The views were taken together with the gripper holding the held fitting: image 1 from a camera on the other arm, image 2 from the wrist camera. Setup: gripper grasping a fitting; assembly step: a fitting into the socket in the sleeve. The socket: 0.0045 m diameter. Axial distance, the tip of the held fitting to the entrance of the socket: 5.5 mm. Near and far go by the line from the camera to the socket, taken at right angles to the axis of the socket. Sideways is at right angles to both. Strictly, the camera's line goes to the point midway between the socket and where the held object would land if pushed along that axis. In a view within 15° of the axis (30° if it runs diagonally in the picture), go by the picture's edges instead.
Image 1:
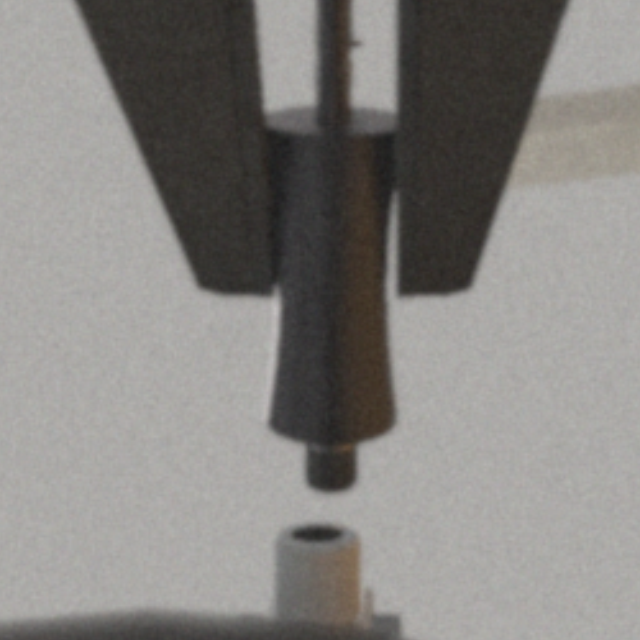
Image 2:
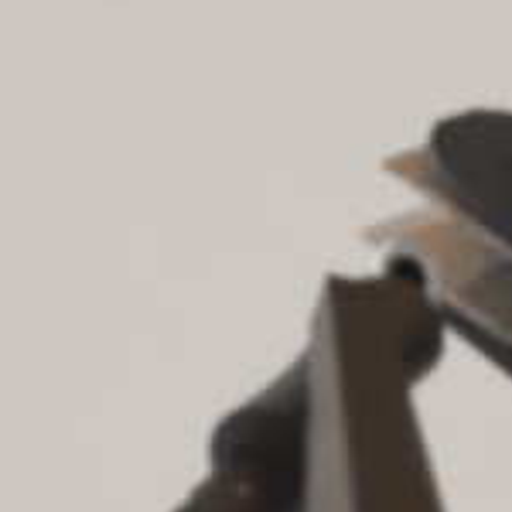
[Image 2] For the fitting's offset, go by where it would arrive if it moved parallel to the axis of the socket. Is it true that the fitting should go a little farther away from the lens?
Yes
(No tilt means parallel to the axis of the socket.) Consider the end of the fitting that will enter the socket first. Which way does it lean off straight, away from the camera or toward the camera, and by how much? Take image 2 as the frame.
Away from the camera, 8°
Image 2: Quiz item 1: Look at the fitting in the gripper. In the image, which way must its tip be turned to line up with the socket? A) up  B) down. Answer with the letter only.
B
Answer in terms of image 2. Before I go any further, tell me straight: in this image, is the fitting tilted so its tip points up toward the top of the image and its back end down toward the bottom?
Yes
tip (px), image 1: (331, 481)
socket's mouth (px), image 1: (317, 534)
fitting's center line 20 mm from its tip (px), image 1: (332, 245)
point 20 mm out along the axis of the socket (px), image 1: (315, 297)
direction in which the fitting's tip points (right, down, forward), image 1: [-0.02, 0.95, 0.31]
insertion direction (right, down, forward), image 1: [0.00, 0.99, 0.10]
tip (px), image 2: (410, 303)
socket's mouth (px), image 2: (407, 276)
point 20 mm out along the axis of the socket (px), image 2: (280, 353)
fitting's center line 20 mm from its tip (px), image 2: (323, 407)
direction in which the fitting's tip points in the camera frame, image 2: [0.39, -0.48, 0.78]
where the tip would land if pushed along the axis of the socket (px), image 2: (442, 283)
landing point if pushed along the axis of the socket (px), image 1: (331, 547)
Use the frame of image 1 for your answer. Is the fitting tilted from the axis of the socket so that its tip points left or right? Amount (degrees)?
1° left
